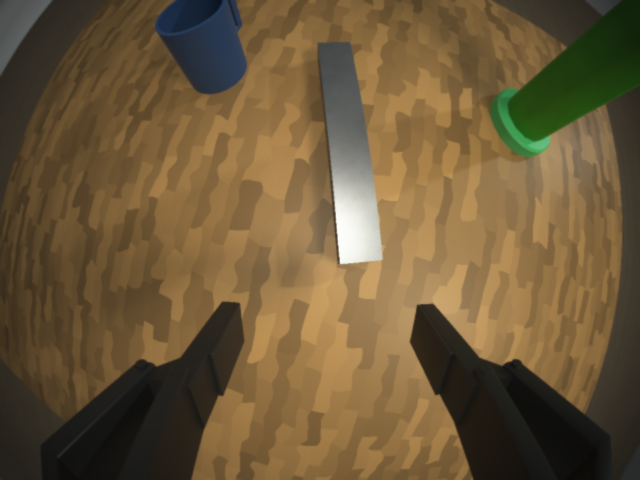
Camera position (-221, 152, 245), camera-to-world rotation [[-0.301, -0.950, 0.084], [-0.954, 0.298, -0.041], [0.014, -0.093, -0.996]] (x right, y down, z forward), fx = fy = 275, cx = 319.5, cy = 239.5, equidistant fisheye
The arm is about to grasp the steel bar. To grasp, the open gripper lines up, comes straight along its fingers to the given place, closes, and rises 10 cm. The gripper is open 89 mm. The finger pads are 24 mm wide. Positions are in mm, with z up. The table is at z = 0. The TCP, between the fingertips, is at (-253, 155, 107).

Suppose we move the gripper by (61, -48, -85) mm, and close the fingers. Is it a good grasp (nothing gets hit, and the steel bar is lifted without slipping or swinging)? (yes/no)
no

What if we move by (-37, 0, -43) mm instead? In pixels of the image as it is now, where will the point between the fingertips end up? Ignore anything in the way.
(341, 360)

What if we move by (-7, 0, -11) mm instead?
(331, 333)

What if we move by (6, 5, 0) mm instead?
(316, 318)

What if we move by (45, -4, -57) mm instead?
(312, 246)

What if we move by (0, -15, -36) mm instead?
(349, 306)

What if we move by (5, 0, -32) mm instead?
(324, 307)

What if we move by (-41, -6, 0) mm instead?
(362, 389)

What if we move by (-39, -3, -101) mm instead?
(340, 340)
